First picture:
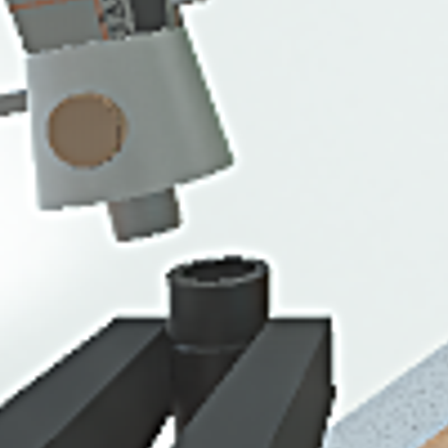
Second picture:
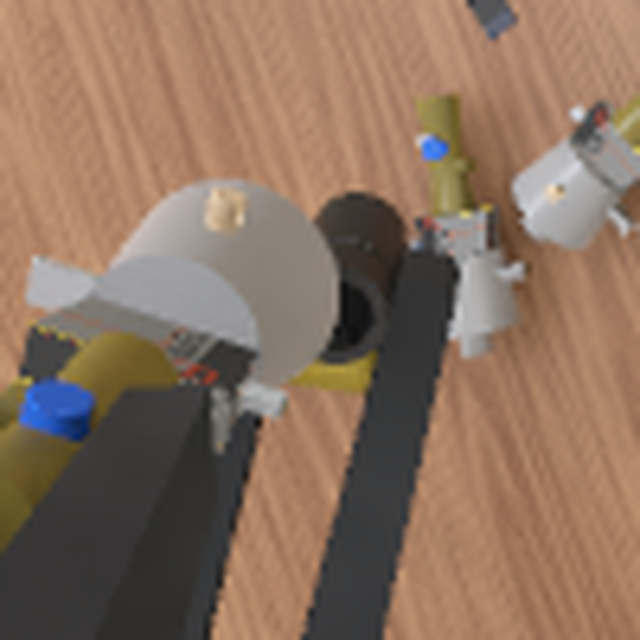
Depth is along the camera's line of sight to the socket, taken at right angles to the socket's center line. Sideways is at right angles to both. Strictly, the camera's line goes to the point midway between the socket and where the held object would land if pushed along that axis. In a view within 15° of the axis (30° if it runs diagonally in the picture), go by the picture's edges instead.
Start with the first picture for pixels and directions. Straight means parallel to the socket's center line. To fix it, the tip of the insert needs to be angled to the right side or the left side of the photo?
It needs to be angled to the left side.
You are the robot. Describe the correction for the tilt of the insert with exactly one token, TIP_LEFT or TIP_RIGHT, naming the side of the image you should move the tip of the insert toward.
TIP_LEFT
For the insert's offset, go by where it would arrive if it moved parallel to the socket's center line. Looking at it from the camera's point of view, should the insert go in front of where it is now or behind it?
front
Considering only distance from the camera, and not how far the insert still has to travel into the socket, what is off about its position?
It is too far from the camera
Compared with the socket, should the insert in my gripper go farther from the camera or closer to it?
It should go closer to the camera.
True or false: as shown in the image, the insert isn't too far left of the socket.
False
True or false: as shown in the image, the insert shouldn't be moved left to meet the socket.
True
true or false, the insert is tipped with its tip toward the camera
true
